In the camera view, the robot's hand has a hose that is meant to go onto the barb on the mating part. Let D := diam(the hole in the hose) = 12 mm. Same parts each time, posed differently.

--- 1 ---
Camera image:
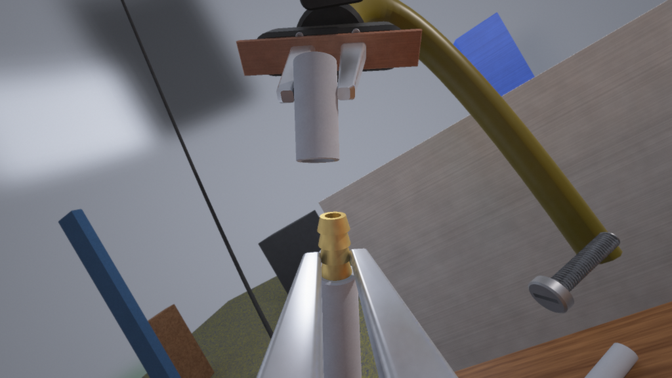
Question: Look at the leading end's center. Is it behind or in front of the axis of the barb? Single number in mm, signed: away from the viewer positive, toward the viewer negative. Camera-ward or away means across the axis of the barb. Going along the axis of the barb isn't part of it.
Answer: 6

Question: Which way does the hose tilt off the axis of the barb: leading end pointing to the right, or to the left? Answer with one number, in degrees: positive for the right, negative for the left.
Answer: -2

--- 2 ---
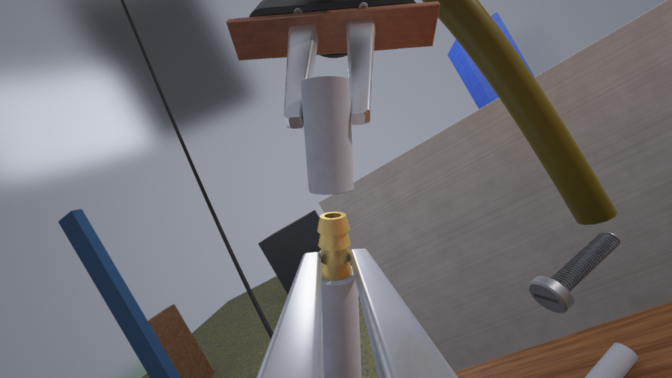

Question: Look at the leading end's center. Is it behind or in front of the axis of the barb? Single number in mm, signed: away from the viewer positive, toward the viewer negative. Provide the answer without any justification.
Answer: 0

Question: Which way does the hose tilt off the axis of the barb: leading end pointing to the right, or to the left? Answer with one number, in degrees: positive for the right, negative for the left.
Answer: 0

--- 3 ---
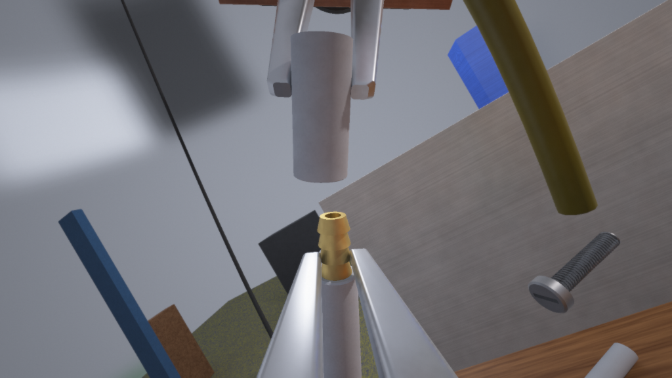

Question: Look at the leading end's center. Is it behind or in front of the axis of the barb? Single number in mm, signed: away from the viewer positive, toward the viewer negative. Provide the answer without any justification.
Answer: -12

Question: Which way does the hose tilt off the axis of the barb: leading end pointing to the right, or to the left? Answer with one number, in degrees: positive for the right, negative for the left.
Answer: -4

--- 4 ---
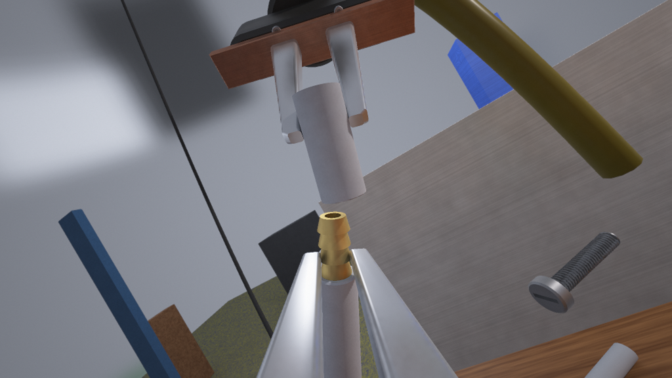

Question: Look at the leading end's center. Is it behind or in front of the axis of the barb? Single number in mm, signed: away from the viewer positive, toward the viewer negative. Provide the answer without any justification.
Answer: -2

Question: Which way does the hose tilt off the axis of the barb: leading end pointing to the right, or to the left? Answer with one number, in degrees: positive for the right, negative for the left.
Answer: 12

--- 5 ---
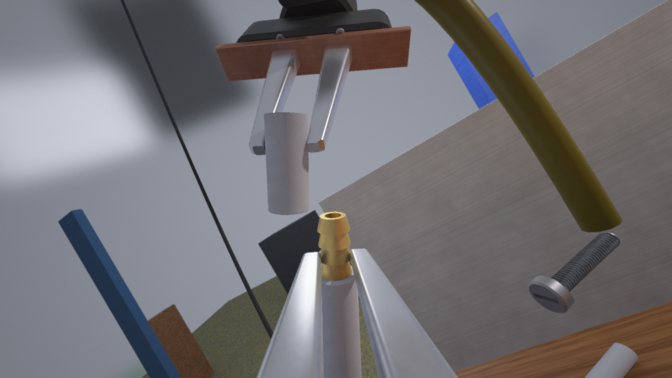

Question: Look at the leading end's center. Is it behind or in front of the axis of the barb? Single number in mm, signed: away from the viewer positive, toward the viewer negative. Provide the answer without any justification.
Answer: 10

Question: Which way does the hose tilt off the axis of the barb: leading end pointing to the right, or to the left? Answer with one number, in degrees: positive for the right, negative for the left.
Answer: -3

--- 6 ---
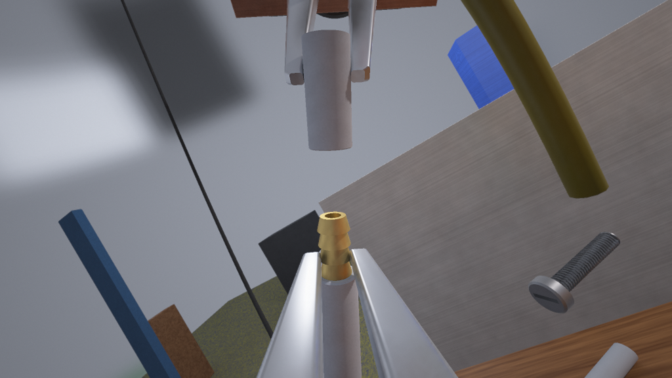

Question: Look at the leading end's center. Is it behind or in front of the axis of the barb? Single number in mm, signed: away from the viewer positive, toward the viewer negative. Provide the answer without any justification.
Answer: 6

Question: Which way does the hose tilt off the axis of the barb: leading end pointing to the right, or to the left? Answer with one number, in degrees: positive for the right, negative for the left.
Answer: -1

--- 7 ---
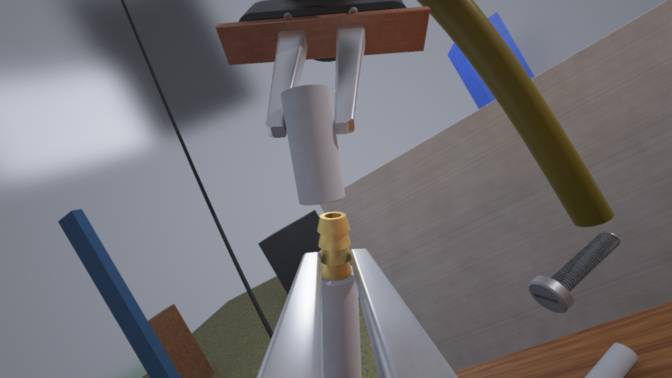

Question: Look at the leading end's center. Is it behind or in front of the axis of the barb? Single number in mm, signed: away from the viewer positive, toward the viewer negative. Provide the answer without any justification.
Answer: -3

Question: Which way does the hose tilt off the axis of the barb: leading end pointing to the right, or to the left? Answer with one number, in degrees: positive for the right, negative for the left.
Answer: 5
